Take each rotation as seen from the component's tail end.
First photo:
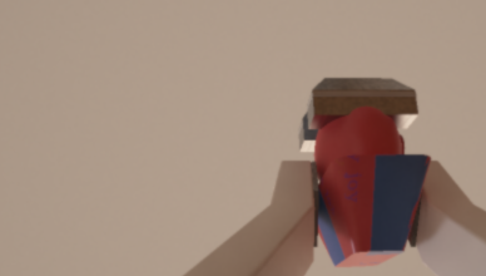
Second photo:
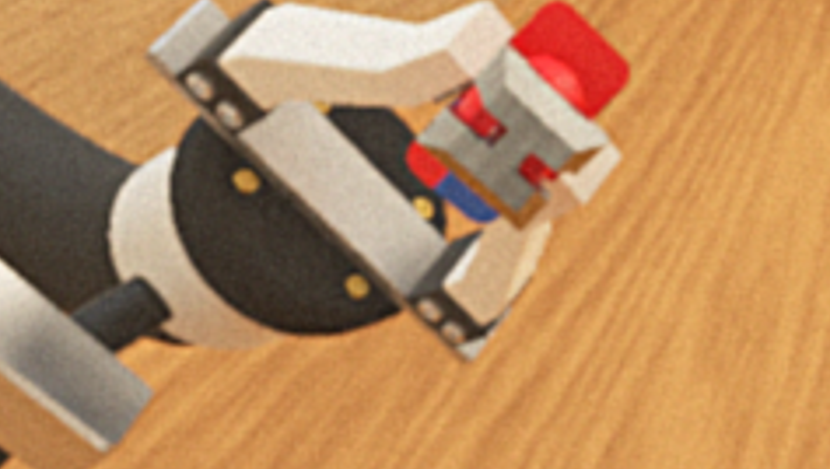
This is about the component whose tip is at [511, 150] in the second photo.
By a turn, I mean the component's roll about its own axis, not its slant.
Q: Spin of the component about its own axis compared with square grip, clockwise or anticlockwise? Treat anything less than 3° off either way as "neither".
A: clockwise
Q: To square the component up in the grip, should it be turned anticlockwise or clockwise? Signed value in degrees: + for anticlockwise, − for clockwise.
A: 6.9
